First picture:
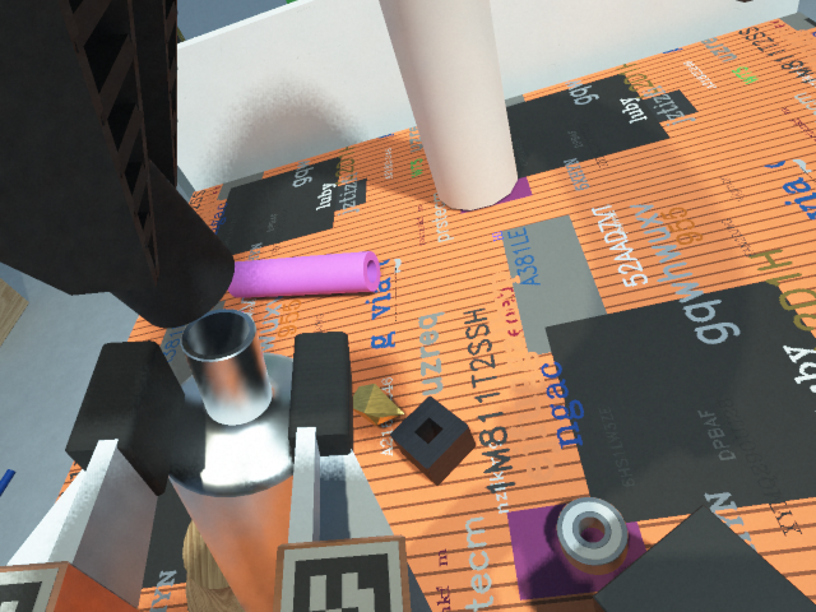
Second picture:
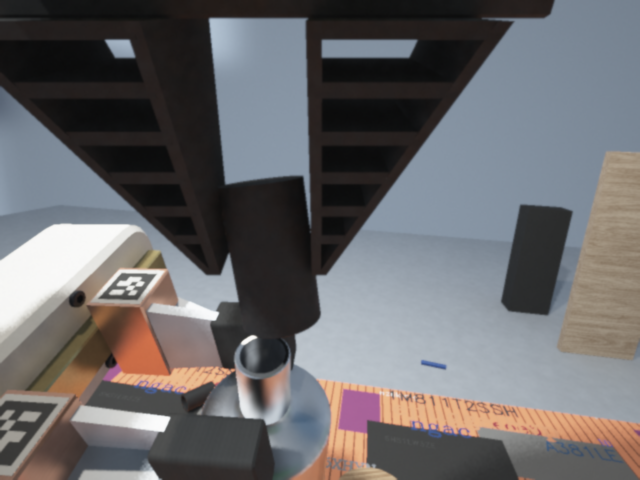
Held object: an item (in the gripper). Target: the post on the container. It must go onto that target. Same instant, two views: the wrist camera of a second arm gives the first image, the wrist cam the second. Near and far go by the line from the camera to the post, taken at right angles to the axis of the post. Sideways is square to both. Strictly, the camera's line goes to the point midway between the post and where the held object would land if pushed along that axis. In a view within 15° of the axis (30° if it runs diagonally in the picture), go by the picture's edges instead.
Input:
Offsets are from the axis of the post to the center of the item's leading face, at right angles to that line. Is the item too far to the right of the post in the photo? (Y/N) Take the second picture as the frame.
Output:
Y
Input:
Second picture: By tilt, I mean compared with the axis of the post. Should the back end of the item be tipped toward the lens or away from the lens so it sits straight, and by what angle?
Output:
Toward the lens, 20°
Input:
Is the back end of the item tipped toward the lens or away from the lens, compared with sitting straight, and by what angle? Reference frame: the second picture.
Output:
Away from the lens, 20°
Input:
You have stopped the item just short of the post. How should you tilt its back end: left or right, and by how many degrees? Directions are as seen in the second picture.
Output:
Right, 7°
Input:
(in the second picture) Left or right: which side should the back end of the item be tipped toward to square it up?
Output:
Right
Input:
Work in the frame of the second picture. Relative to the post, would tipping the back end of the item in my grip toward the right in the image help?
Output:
Yes
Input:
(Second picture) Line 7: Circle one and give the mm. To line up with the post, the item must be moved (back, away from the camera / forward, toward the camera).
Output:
Forward, toward the camera, 3 mm
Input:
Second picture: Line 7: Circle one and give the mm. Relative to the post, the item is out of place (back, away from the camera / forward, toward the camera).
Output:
Back, away from the camera, 3 mm
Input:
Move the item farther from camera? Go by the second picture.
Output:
No
